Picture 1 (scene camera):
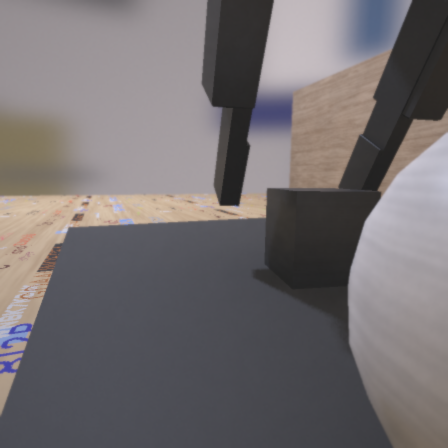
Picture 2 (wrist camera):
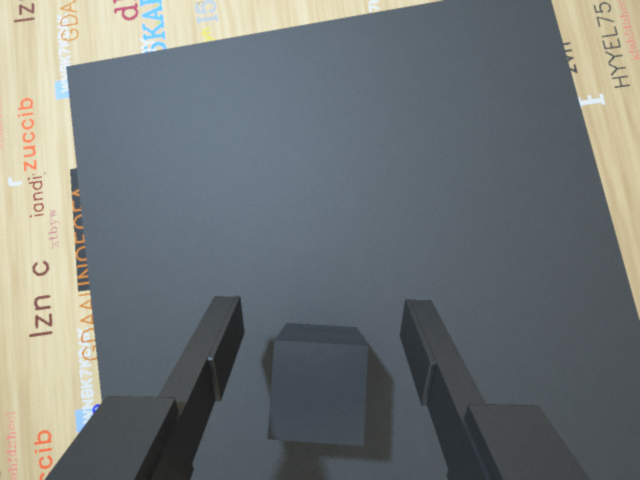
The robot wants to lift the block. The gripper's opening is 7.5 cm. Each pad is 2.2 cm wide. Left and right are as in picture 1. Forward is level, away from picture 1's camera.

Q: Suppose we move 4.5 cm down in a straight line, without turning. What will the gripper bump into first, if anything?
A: The table
